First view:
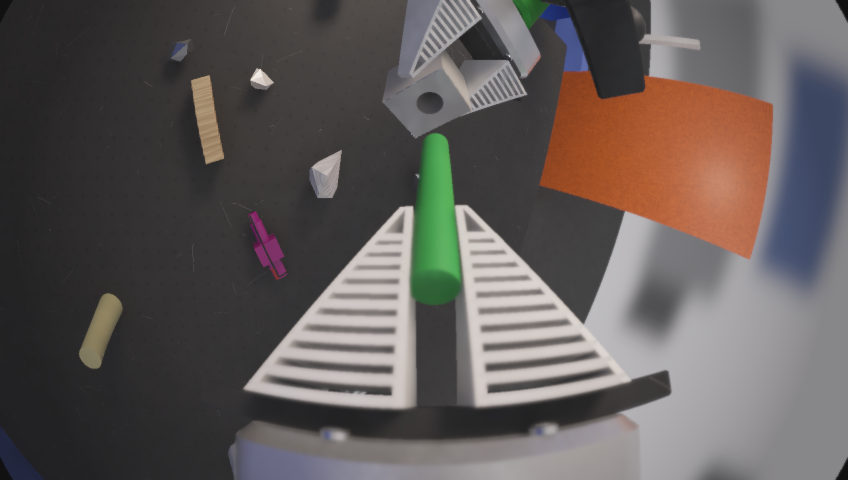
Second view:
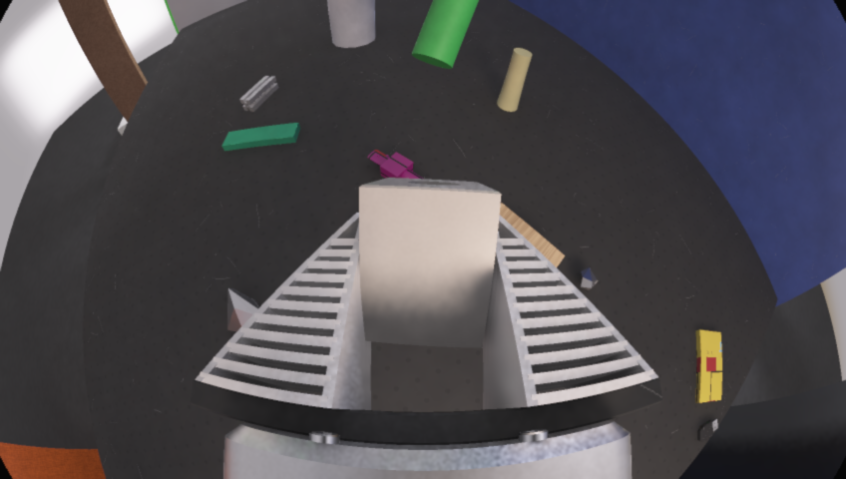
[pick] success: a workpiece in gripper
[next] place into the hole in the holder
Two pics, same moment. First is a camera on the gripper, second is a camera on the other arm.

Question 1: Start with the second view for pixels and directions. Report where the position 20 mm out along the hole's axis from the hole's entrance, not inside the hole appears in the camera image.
[438, 103]
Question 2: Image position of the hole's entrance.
[434, 183]
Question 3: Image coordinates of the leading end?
[431, 61]
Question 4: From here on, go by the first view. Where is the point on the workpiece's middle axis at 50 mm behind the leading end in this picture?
[434, 213]
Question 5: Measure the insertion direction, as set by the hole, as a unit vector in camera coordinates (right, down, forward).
[0.00, -0.85, 0.53]
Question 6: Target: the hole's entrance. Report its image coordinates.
[429, 103]
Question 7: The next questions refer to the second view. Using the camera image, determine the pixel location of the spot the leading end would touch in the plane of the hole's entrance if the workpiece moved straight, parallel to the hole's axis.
[426, 182]
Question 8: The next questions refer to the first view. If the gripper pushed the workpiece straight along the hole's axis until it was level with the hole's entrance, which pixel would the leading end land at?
[433, 105]
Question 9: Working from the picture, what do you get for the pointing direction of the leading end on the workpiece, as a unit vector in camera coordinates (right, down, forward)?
[0.04, -0.63, 0.78]
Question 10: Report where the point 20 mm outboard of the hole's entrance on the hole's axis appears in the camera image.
[430, 127]
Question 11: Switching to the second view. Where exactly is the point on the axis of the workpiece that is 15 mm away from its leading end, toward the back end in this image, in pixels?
[451, 10]
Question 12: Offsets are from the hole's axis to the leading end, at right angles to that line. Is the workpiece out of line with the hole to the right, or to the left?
left
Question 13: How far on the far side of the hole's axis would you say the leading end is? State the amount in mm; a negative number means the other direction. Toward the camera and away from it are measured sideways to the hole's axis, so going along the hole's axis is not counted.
-0.7
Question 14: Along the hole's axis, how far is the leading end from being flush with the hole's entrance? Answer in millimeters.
30.9 mm
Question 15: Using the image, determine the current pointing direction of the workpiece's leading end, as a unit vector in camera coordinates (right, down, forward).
[-0.33, 0.86, 0.39]
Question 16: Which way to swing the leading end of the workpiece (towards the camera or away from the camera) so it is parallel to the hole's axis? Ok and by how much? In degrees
towards, 9°
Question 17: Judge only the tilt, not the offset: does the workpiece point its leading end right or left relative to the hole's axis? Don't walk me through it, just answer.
left
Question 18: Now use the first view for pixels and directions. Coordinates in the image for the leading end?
[435, 145]
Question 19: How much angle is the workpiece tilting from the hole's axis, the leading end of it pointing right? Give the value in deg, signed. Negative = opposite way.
+1
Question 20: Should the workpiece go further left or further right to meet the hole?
left
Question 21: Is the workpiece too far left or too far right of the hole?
right
